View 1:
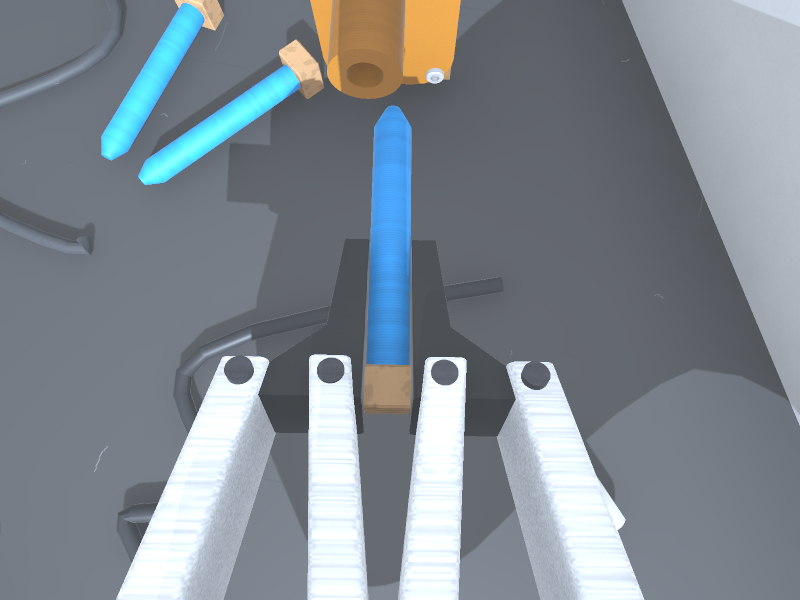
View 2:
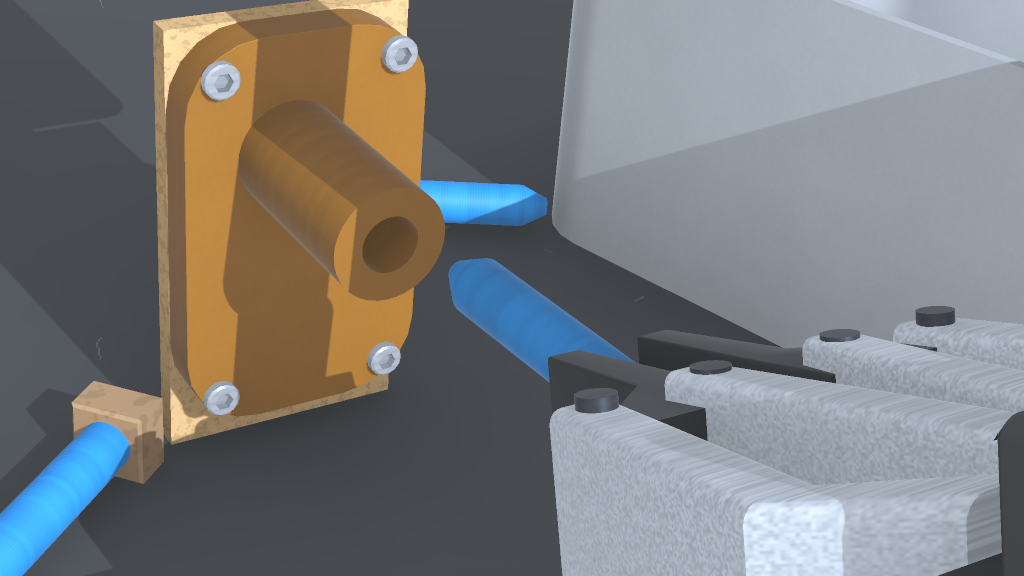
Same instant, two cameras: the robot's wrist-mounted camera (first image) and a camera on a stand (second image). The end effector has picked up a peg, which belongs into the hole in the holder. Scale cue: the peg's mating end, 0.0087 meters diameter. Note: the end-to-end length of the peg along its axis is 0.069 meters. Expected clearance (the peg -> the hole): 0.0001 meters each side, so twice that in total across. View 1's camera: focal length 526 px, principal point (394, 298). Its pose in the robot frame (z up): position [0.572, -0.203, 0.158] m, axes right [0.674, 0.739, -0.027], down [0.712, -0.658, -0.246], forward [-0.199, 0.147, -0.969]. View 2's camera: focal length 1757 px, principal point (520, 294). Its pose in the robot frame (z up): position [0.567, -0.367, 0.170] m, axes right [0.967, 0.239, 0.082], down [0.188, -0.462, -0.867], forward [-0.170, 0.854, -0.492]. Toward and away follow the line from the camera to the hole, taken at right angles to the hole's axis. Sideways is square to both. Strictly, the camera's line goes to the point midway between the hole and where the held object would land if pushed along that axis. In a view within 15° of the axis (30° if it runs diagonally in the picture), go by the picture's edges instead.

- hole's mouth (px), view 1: (365, 75)
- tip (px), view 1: (393, 110)
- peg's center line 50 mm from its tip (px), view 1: (388, 317)
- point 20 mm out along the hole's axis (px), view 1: (360, 152)
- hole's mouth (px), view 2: (390, 244)
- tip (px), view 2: (459, 272)
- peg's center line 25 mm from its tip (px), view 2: (558, 347)
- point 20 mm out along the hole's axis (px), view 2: (461, 310)
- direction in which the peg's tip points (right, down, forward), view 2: [-0.54, -0.40, 0.74]
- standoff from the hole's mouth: 7.9 mm
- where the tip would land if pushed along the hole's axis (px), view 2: (431, 247)
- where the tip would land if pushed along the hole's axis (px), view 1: (394, 80)

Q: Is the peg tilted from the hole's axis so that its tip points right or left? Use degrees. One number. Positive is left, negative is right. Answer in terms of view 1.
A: +1

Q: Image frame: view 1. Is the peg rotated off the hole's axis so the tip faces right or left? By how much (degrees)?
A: left, 1 degree

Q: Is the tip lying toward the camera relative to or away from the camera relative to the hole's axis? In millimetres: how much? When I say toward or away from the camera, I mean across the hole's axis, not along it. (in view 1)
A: away, 1.3 mm

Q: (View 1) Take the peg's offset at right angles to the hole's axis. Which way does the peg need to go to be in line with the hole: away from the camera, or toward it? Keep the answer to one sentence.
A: It needs to go toward the camera.

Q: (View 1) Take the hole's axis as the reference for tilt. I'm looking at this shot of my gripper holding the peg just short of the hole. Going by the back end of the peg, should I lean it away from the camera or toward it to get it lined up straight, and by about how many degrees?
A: Away from the camera, 3°

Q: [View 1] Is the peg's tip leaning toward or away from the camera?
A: It's leaning away from the camera.

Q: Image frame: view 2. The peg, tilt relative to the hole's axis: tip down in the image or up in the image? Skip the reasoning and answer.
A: down

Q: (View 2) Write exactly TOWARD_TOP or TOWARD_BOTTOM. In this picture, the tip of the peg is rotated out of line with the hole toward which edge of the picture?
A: TOWARD_BOTTOM
